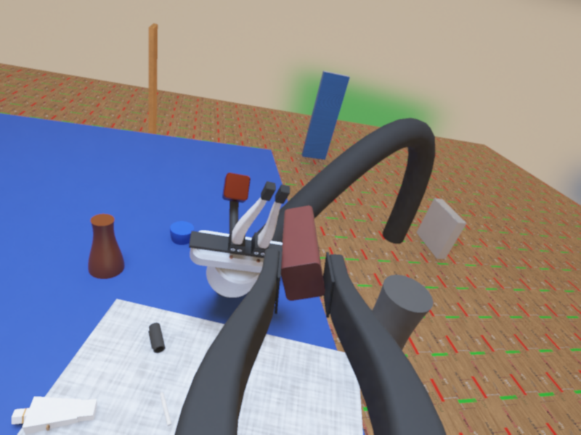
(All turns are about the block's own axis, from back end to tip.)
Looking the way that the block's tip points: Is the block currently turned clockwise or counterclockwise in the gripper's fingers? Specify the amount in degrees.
counterclockwise, 16°
